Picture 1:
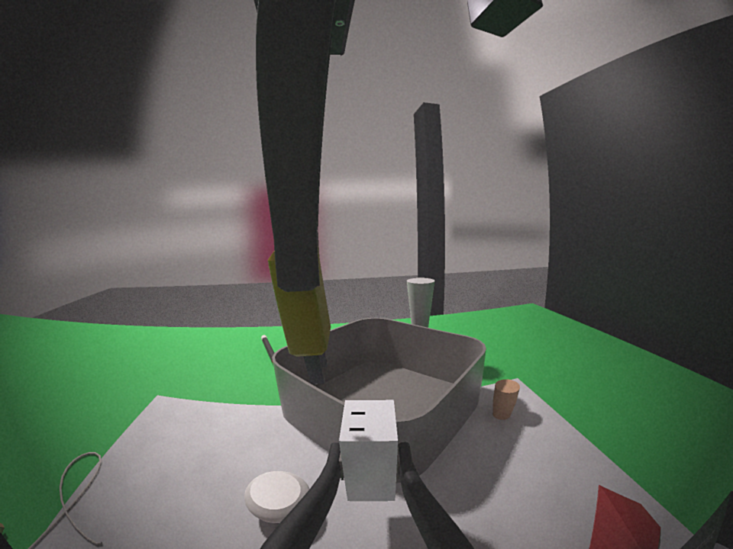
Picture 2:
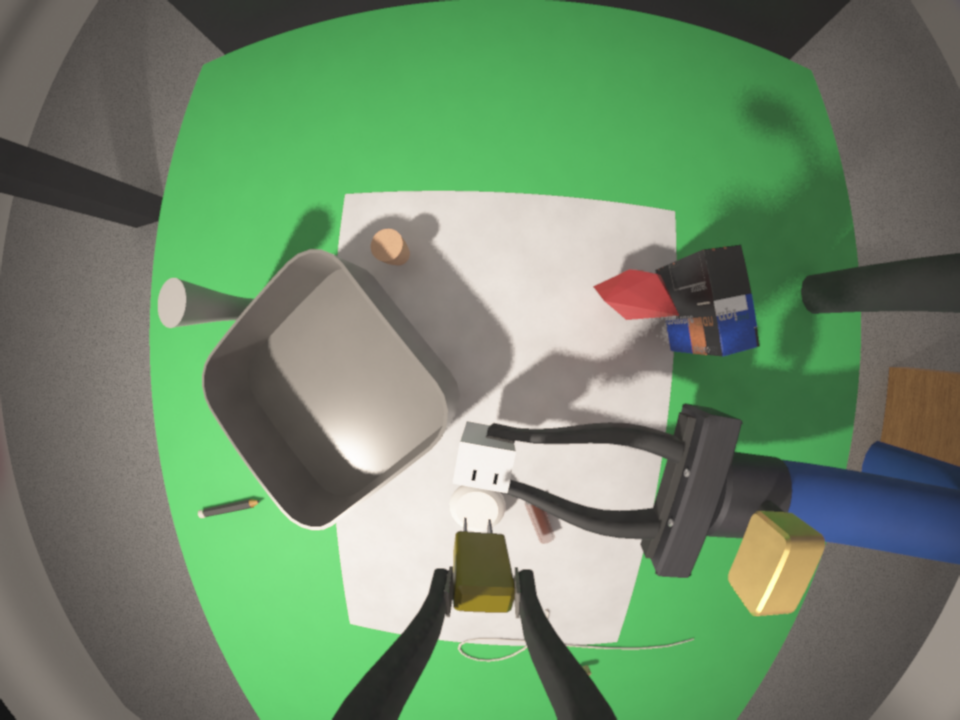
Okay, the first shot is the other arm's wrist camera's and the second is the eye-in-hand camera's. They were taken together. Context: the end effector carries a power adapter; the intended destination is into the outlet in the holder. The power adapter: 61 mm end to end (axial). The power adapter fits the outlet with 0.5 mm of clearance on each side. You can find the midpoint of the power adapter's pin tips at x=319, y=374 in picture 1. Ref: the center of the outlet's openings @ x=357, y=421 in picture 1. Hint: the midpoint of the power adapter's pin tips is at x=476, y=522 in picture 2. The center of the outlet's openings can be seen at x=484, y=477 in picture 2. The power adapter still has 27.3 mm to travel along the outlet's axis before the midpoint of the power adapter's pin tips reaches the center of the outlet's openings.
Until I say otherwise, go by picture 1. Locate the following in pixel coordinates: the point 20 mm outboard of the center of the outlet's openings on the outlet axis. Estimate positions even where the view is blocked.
x=355, y=389
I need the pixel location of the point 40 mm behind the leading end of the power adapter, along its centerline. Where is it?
x=302, y=295
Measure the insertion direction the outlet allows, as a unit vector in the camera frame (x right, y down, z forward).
[0.02, 0.99, 0.17]
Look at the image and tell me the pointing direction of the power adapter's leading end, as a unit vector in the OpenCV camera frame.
[0.10, 0.96, 0.28]
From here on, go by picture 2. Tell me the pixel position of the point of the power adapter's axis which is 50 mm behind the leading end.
x=483, y=586
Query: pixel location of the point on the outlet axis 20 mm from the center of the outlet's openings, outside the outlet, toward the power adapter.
x=484, y=490
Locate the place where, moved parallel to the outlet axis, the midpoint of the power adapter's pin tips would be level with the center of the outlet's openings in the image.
x=478, y=501
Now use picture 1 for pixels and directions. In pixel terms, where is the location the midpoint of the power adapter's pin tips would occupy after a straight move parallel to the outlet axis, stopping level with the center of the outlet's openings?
x=325, y=419
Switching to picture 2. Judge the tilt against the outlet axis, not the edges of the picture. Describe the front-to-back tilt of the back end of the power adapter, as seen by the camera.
Leaning away from the camera
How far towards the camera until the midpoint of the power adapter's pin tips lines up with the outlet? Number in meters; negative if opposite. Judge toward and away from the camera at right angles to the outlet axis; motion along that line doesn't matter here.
0.0160
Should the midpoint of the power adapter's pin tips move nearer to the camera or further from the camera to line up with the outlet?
Nearer
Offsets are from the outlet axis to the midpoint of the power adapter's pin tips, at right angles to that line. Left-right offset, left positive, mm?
2.4 mm
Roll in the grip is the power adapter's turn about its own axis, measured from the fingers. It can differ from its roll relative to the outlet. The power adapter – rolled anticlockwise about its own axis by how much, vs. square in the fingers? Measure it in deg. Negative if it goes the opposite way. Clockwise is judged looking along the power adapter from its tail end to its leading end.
-8
